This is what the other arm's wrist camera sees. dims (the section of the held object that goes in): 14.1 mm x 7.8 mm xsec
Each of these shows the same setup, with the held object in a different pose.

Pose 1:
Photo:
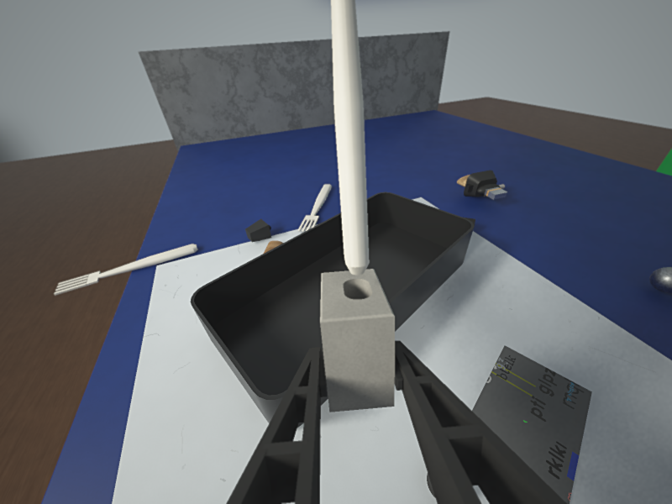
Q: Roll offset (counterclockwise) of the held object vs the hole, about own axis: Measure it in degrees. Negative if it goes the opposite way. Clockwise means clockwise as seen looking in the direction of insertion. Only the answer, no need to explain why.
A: 0
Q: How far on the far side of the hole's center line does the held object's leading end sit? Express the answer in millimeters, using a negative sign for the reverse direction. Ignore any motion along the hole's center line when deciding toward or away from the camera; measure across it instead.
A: 1
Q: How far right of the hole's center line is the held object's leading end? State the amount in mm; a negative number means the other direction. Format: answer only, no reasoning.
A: 0
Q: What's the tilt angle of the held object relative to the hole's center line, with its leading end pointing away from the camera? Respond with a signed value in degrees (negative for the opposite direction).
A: 0

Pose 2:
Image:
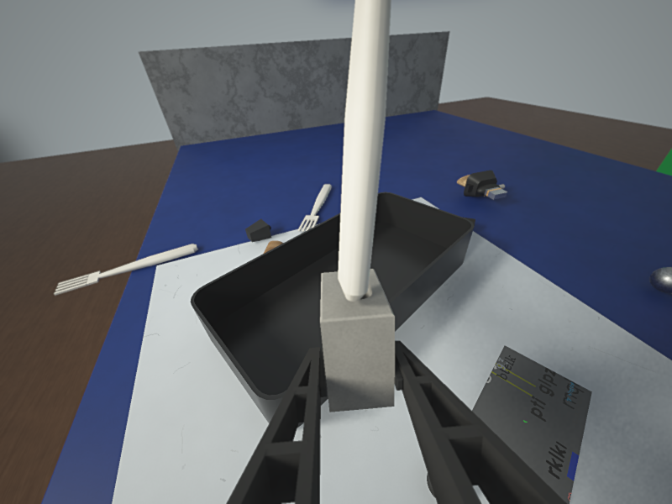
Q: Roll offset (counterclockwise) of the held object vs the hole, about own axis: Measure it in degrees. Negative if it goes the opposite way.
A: 9
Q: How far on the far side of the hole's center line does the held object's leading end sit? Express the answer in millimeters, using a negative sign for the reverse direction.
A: -9
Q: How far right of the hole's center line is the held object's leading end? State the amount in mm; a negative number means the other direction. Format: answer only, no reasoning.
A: -2
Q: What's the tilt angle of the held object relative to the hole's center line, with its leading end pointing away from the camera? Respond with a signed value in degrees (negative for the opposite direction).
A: 5

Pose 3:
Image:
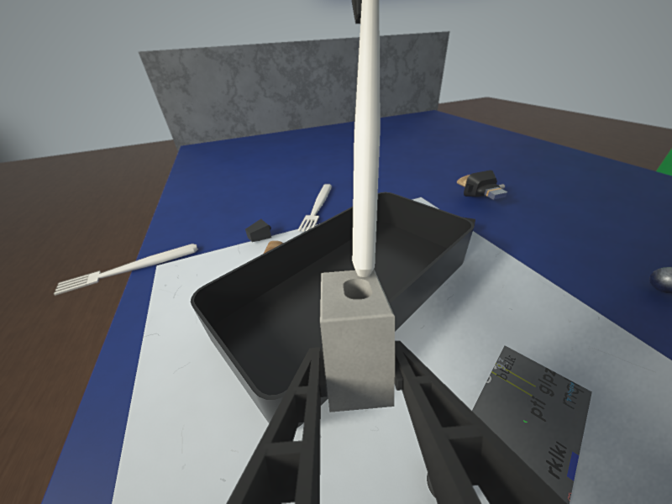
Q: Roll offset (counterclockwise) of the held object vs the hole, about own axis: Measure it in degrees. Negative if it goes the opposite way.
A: 0
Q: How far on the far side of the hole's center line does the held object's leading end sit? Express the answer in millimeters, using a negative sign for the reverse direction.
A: 12
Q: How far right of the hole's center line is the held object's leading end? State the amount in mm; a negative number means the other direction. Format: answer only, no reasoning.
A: 2
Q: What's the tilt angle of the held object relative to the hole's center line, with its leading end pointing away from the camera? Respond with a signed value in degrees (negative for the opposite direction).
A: -4

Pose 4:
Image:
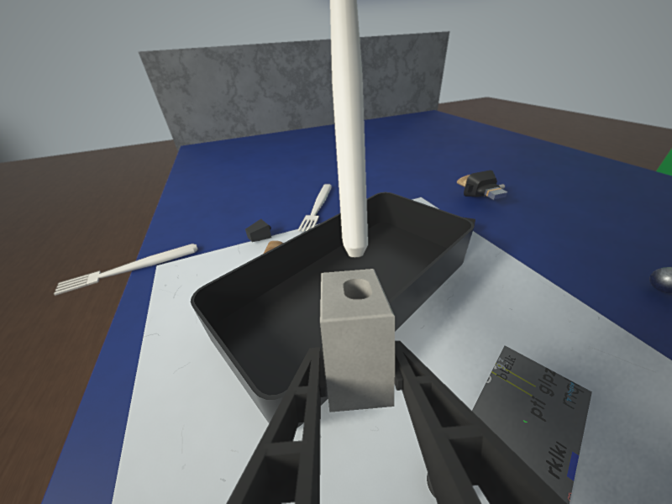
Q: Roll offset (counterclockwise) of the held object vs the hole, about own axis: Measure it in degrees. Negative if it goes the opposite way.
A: 0
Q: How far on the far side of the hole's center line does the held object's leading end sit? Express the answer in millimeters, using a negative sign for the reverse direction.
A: 0
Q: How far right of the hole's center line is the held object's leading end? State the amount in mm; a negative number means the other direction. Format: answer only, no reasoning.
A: 0
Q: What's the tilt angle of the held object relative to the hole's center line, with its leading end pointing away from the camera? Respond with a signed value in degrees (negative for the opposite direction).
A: 0

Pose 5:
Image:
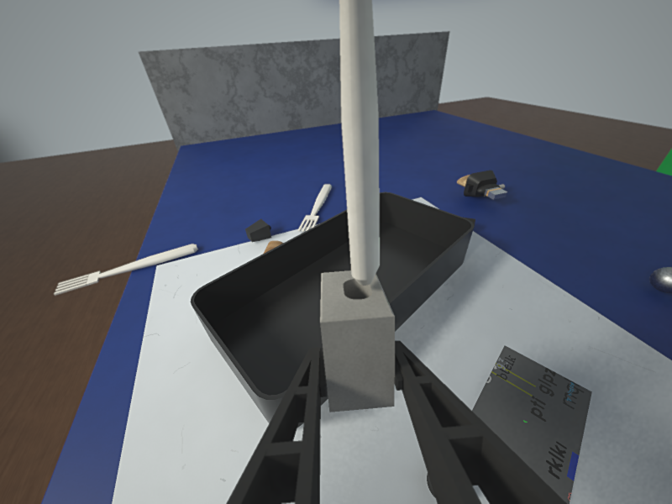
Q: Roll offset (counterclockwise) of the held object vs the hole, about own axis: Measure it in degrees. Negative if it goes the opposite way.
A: -25
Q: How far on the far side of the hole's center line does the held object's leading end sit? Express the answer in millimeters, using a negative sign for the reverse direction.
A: 0
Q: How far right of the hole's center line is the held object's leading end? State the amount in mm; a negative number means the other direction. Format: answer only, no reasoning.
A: 3
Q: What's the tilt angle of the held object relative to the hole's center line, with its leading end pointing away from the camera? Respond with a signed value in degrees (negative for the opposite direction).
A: 8
